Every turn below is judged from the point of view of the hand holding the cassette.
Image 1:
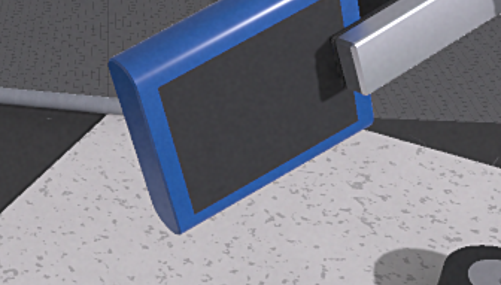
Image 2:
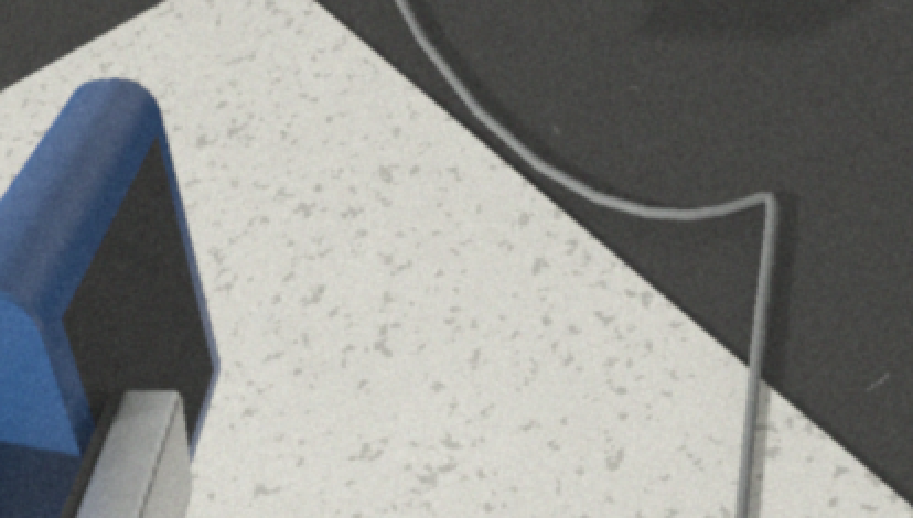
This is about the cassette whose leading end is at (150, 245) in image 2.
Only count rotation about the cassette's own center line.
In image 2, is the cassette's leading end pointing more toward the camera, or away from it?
Away
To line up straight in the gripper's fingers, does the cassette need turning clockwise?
Yes
